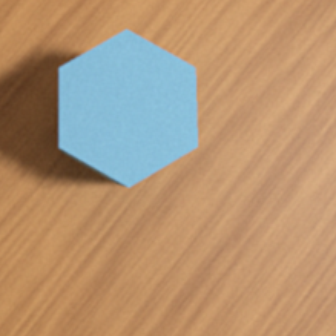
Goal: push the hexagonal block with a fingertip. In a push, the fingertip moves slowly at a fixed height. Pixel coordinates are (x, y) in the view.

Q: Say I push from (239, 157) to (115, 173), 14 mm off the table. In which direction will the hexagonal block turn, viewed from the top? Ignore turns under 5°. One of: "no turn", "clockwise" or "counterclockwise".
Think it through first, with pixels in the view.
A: In the view, it goes mostly left.
The center of mass is at (121, 114).
The push's line passes below the center of mass.
Pushing left, below the center of mass, turns it clockwise.
Answer: clockwise
